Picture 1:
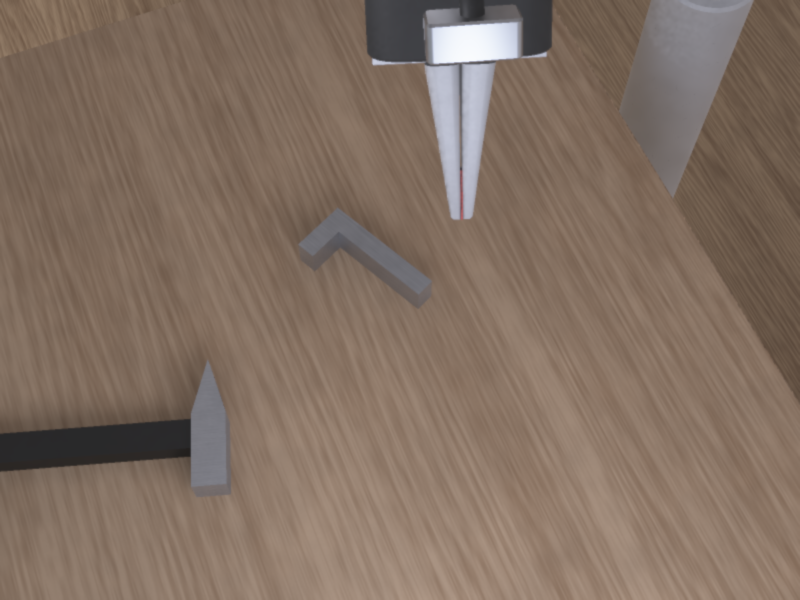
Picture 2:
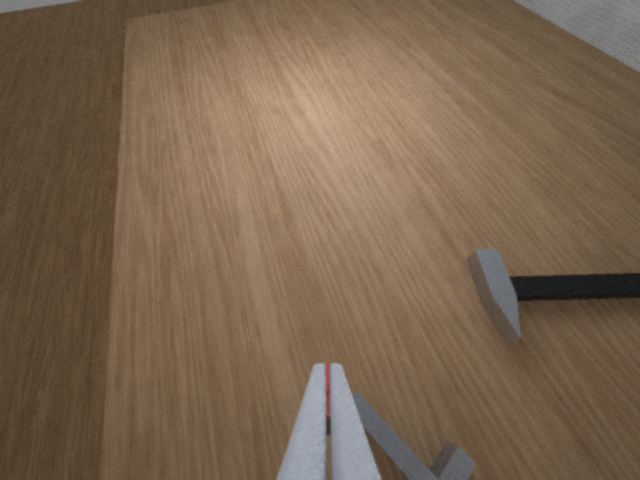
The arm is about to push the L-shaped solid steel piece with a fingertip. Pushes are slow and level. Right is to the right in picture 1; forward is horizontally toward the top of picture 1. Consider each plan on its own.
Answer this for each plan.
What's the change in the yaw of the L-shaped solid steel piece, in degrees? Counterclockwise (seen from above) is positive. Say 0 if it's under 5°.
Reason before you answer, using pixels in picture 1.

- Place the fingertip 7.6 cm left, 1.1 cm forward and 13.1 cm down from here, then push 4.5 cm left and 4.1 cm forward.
Center of mass: [364, 255]
Path: [355, 292] to [299, 247]
Looking along the push, its line passes 3.2 cm left of the center of mass.
Pushing on the left turns it clockwise.
Answer: -20

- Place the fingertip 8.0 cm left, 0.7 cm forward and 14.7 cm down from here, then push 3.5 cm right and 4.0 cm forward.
Center of mass: [364, 255]
Path: [351, 306] to [395, 262]
Looking along the push, its line passes 2.0 cm right of the center of mass.
Pushing on the right turns it counterclockwise.
Answer: 39

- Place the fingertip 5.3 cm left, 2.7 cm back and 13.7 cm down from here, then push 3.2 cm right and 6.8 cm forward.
Center of mass: [364, 255]
Path: [384, 340] to [425, 262]
Looking along the push, its line passes 4.8 cm right of the center of mass.
Pushing on the right turns it counterclockwise.
Answer: 35

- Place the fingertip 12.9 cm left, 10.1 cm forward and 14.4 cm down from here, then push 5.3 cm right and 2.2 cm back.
Center of mass: [364, 255]
Path: [293, 202] to [357, 226]
Looking along the push, its line passes 2.5 cm left of the center of mass.
Pushing on the left turns it clockwise.
Answer: -15

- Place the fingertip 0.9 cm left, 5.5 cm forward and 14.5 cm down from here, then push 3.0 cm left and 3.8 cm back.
Center of mass: [364, 255]
Path: [439, 251] to [402, 293]
Looking along the push, its line passes 4.4 cm left of the center of mass.
Pushing on the left turns it clockwise.
Answer: -18
